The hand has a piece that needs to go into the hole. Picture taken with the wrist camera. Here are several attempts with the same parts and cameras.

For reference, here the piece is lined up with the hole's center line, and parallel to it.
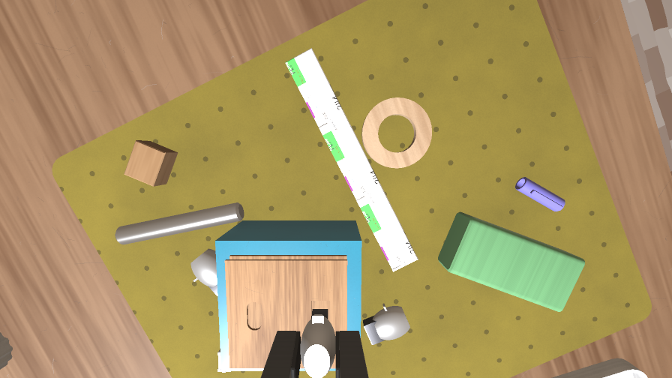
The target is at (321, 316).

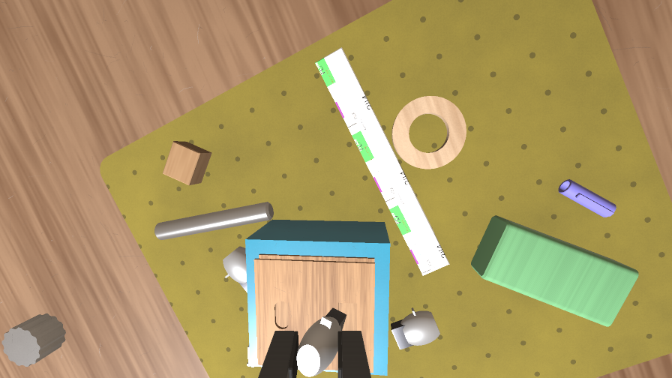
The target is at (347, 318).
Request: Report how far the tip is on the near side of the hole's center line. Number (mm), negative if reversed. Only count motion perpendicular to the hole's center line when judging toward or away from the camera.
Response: 0.3
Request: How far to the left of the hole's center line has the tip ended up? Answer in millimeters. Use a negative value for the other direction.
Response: 5.4
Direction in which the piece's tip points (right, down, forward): [0.40, -0.13, 0.91]

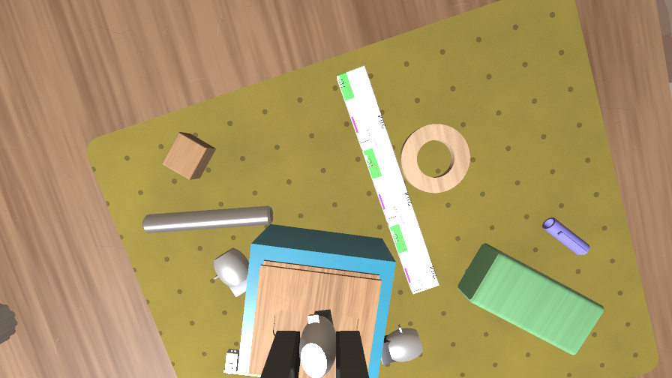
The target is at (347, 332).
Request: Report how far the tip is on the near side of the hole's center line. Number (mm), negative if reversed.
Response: 8.0
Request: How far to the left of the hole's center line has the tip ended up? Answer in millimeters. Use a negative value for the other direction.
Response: 11.3
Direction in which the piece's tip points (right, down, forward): [0.14, -0.08, 0.99]

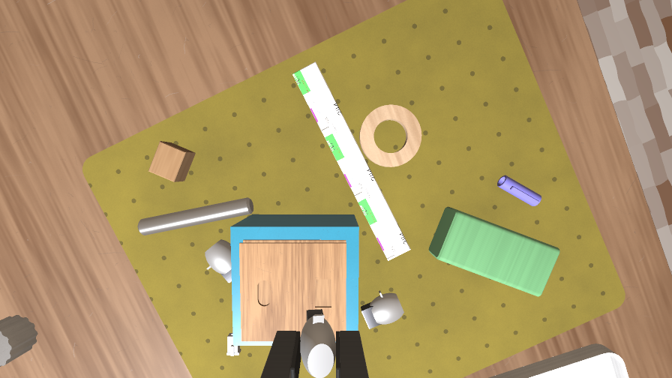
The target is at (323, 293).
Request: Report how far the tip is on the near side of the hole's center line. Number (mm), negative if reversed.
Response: -4.1
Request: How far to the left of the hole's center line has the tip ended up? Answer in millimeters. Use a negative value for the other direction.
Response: 3.0
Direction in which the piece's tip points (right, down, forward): [-0.17, -0.10, 0.98]

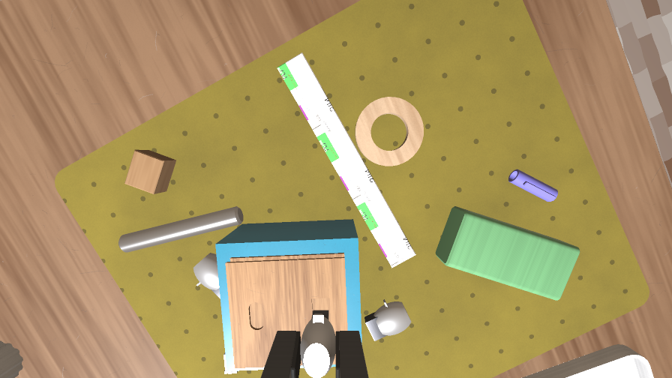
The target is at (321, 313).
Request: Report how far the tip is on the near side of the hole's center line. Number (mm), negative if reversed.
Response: -0.2
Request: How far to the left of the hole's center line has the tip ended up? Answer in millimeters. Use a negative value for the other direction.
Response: -0.3
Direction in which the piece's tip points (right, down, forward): [0.01, -0.08, 1.00]

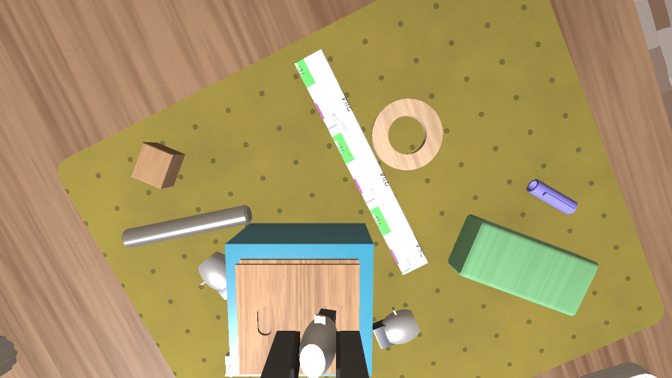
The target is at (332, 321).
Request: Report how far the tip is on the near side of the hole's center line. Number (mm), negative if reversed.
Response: 1.1
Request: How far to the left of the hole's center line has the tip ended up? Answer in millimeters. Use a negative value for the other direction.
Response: 2.3
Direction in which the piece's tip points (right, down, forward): [0.20, -0.12, 0.97]
